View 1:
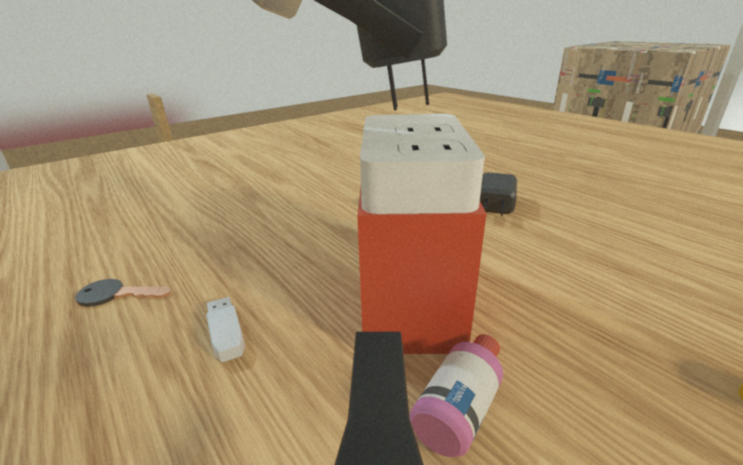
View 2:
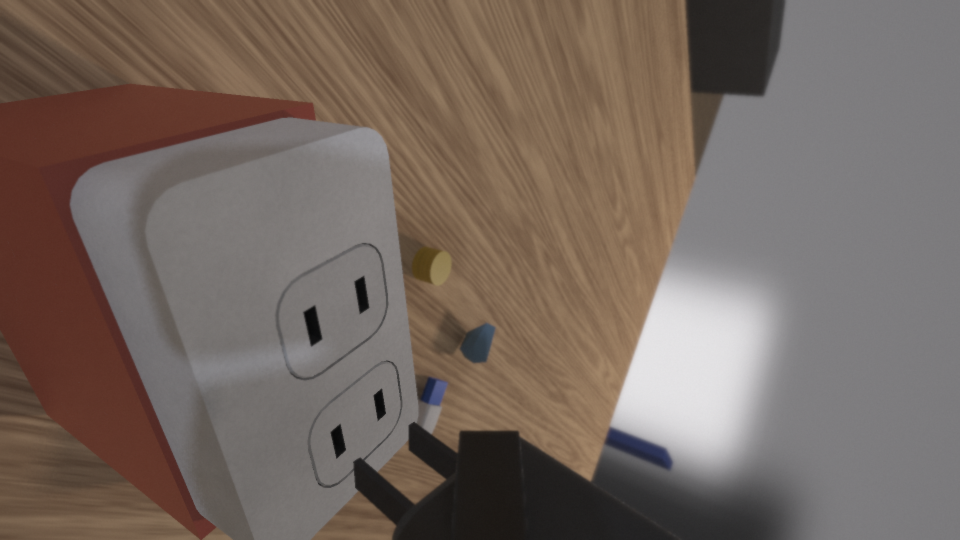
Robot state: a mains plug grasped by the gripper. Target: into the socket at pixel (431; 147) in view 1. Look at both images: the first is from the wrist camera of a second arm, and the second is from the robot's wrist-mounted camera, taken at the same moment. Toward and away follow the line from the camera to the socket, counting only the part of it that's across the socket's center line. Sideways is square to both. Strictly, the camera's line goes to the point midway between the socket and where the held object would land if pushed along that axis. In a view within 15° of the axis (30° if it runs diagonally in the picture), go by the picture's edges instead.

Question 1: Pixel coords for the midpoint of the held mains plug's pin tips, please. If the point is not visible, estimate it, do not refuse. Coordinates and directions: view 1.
(411, 106)
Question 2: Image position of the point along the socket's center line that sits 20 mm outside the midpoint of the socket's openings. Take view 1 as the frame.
(433, 95)
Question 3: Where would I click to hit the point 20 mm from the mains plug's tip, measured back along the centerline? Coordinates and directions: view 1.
(404, 52)
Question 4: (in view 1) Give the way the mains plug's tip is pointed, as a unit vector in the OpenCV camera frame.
[0.18, 0.84, 0.50]
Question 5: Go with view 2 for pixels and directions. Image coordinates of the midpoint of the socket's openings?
(360, 422)
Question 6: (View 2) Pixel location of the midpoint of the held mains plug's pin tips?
(384, 452)
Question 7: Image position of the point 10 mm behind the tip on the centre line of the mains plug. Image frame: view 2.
(421, 482)
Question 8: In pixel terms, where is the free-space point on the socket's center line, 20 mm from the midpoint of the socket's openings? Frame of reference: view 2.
(433, 459)
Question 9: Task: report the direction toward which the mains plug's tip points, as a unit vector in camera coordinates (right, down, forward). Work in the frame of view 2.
[-0.75, -0.32, 0.58]
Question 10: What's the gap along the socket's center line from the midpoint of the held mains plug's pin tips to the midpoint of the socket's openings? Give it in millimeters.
15.0 mm
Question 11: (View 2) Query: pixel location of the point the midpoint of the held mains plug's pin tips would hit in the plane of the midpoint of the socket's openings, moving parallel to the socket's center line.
(327, 422)
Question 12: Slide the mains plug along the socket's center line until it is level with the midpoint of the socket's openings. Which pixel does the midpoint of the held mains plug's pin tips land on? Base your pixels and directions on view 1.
(410, 143)
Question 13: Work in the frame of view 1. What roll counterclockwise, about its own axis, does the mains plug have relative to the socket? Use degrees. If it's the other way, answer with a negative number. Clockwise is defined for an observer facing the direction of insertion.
-5
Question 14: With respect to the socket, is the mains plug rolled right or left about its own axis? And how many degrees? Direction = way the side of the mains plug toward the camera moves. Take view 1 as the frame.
5° left
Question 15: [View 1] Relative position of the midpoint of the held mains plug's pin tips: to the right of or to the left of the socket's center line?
left
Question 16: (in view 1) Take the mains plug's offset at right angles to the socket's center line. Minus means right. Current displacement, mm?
8.4 mm
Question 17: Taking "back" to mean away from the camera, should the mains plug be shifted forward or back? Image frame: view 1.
forward
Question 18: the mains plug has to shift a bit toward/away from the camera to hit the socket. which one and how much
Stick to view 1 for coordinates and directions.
toward, 5.5 mm
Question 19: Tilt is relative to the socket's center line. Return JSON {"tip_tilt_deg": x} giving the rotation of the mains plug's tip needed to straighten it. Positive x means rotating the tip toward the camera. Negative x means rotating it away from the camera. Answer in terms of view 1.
{"tip_tilt_deg": 3}
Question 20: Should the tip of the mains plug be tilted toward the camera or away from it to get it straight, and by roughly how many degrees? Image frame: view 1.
Toward the camera, 3°
